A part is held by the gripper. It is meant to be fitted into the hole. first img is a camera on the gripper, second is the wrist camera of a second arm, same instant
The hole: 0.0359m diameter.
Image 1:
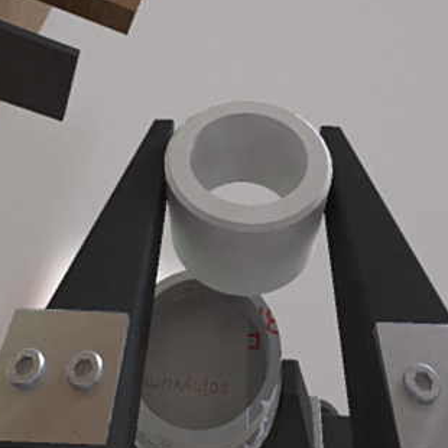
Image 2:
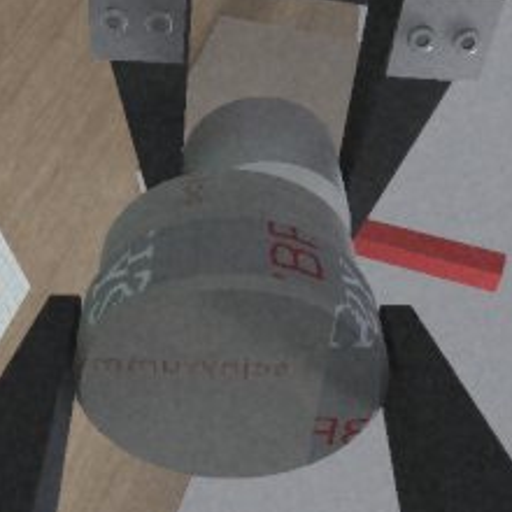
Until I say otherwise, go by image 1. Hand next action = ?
Shift the part 9.3 mm left and 16.4 mm to the near side. Then push it straight in.
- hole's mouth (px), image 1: (200, 345)
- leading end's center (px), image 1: (243, 223)
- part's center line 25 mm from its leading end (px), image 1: (248, 155)
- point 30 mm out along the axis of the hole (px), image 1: (199, 288)
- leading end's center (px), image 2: (264, 231)
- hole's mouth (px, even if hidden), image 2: (227, 271)
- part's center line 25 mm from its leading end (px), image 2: (258, 161)
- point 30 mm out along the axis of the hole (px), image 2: (225, 164)
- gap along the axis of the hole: 29.9 mm
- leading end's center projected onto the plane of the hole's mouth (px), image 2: (272, 340)
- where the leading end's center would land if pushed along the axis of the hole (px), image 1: (237, 284)
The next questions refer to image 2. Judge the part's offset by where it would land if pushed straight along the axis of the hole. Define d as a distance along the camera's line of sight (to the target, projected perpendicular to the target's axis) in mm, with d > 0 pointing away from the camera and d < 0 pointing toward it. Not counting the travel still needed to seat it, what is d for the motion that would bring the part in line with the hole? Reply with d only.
-17.5
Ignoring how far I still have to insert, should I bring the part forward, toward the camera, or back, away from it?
I should bring it forward.
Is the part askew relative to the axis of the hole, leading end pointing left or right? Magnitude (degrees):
right, 1°
